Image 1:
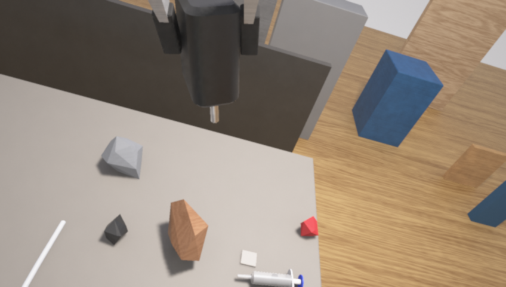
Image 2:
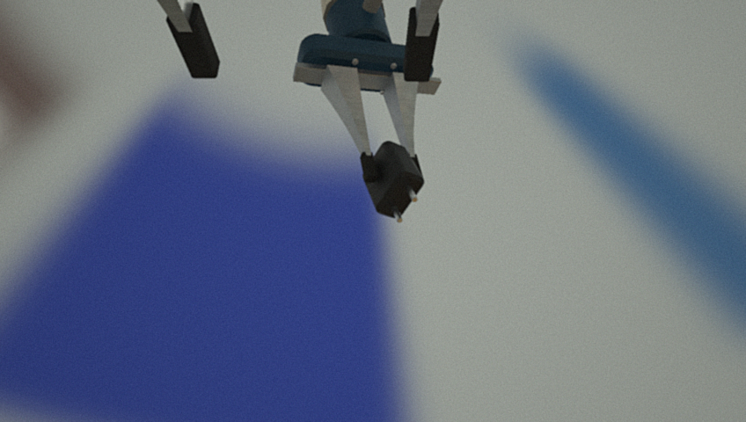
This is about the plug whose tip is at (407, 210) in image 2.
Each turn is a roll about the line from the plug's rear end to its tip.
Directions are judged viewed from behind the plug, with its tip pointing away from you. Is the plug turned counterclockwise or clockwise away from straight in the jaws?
Counterclockwise
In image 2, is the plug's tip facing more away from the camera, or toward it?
Toward
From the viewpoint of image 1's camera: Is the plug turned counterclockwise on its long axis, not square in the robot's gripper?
Yes
